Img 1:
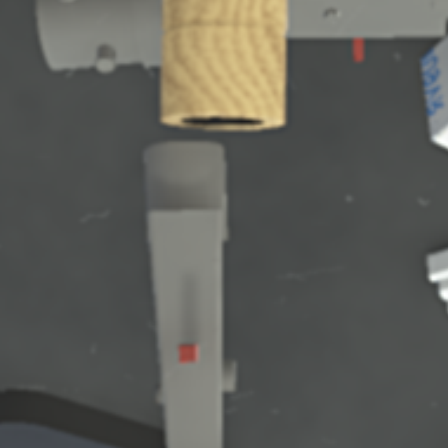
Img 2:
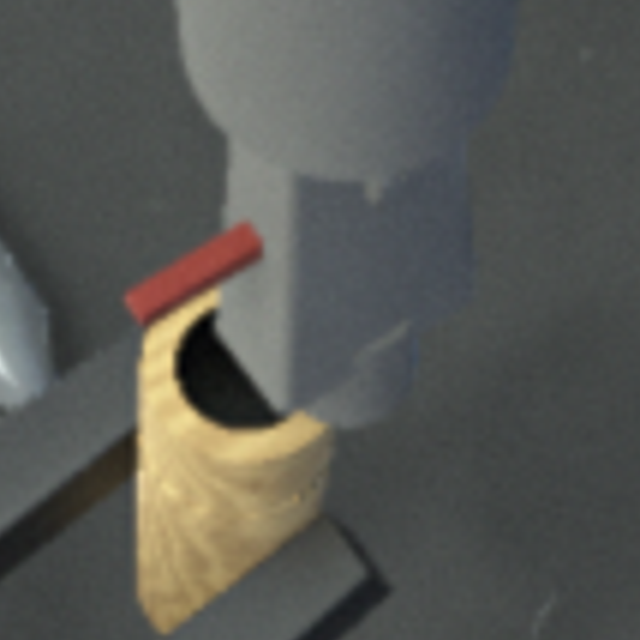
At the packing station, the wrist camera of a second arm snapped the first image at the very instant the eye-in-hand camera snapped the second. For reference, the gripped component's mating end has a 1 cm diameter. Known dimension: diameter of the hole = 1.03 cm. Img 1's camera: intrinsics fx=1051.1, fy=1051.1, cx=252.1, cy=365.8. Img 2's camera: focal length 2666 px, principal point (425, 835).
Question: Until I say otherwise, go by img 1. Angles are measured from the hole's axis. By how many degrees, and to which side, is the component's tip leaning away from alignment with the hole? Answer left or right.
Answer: 3 degrees, left
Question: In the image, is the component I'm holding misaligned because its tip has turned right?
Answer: No
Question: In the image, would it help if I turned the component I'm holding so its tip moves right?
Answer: Yes
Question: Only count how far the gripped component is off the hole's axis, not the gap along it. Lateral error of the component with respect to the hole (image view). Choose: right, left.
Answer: Left
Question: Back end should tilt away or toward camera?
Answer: away
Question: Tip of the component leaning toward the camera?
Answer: No
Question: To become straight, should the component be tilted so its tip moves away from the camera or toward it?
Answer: It should be tilted so its tip moves toward the camera.
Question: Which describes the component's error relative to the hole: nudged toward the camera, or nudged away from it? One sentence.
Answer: It's nudged away from the camera.
